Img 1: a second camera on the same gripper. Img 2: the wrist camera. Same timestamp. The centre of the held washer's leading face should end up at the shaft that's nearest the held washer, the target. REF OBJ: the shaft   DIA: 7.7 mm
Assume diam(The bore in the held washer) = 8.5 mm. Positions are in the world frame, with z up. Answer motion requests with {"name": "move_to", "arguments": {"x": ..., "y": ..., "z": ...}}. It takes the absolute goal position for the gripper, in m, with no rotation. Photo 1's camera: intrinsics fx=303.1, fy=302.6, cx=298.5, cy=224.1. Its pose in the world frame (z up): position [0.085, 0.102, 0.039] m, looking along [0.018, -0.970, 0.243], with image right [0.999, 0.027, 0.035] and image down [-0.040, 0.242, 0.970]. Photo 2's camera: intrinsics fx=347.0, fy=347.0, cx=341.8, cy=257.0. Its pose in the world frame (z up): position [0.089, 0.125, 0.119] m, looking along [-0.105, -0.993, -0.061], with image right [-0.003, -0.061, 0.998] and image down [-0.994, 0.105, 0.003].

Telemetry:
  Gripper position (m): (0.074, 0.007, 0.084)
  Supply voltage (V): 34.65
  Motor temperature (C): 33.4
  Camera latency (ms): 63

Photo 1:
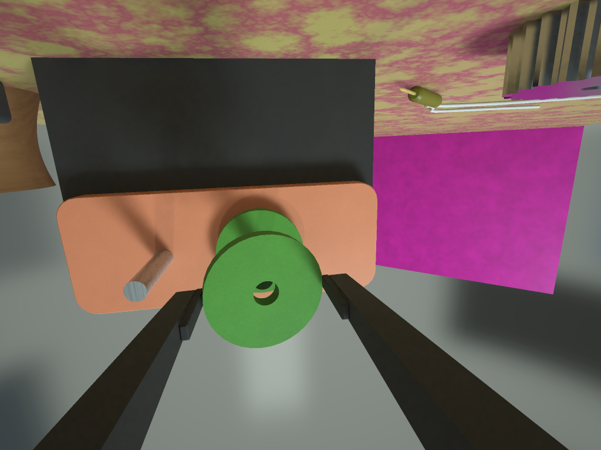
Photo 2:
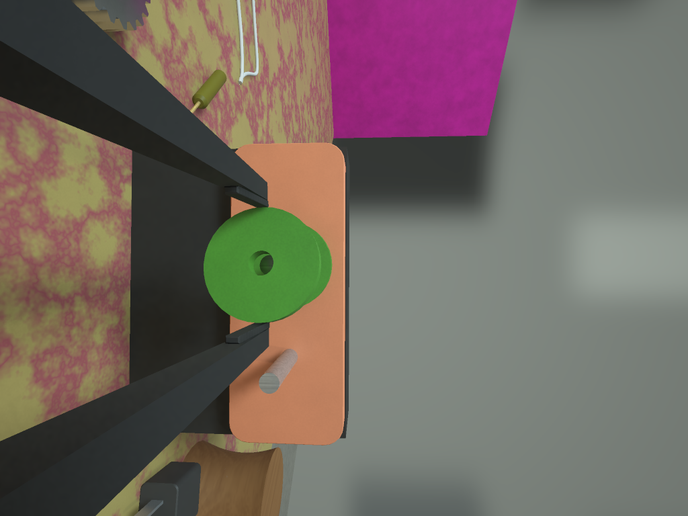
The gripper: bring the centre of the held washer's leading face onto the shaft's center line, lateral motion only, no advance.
{"name": "move_to", "arguments": {"x": 0.074, "y": 0.007, "z": 0.084}}
